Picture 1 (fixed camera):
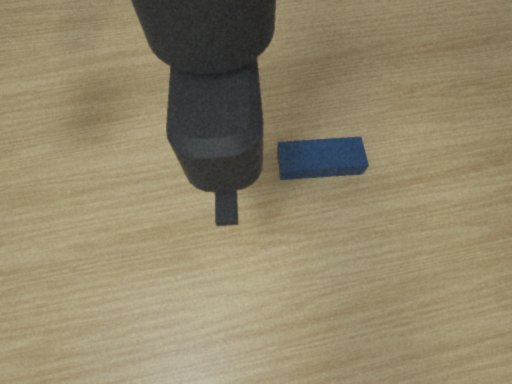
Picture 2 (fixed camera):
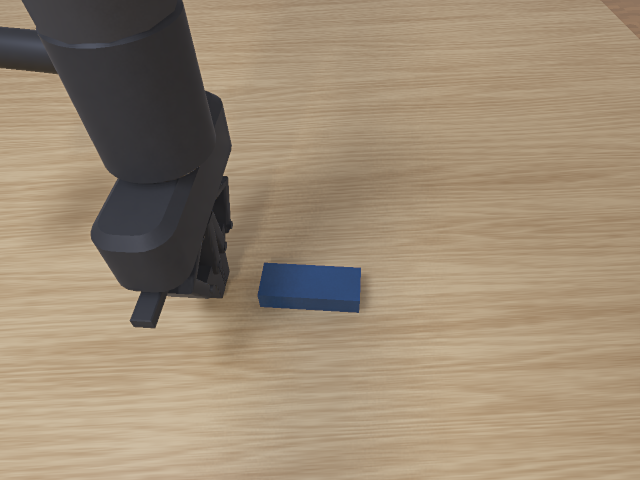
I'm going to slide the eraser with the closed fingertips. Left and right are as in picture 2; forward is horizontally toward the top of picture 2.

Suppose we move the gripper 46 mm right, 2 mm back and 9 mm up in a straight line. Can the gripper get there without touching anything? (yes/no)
no
